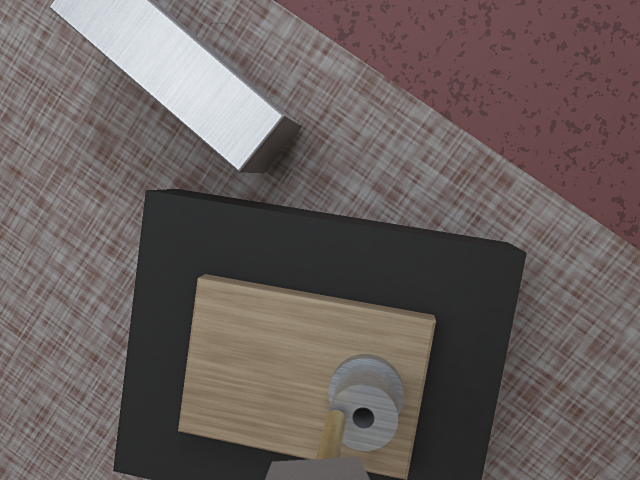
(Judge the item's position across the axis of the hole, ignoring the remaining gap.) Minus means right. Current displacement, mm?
7.5 mm
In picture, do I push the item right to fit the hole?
Yes
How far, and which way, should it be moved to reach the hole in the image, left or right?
7.5 mm right
